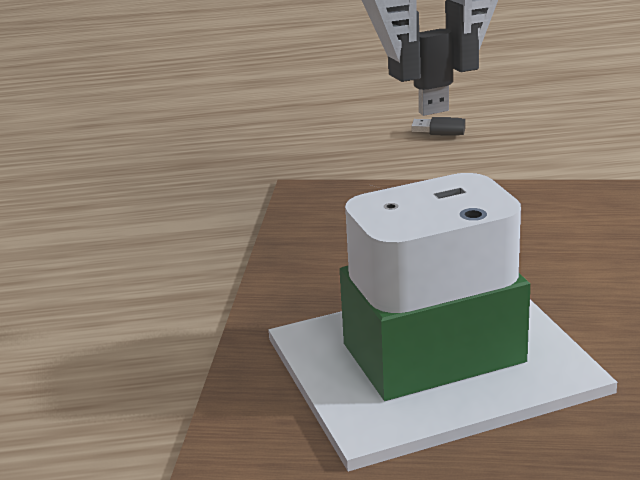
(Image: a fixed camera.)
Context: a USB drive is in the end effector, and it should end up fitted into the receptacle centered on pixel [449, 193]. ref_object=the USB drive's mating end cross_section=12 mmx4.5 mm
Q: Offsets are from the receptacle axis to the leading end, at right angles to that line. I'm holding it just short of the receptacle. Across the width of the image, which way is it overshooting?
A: To the left.

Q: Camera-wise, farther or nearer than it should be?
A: Farther

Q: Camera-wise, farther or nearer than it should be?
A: Farther

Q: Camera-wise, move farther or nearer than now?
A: Nearer
